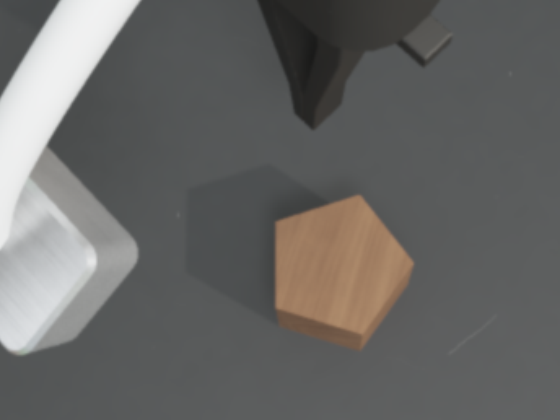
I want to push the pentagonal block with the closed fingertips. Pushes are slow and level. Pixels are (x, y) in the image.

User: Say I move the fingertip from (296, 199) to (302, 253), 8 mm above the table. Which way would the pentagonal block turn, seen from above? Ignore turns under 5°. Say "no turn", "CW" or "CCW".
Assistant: CCW
